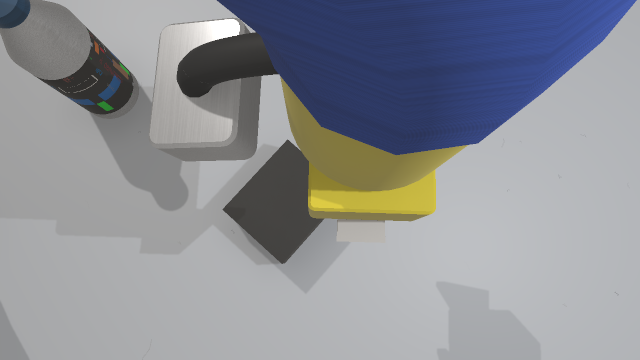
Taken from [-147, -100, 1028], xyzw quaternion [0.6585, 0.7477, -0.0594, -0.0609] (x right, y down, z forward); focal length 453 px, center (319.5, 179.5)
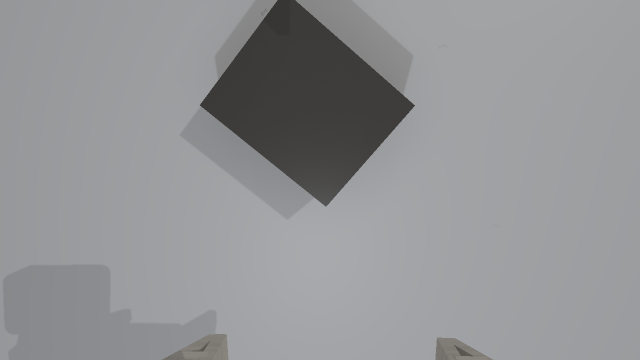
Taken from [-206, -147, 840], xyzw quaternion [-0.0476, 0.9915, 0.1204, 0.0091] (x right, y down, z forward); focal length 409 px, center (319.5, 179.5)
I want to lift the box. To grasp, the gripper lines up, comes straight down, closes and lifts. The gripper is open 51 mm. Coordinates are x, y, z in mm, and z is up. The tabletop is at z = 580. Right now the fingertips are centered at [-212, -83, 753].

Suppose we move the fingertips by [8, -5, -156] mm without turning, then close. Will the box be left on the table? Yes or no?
Yes

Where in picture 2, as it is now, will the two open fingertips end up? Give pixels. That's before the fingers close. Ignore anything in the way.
[277, 178] and [360, 178]

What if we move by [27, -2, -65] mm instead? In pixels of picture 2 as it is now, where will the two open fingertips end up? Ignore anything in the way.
[201, 234] and [329, 235]
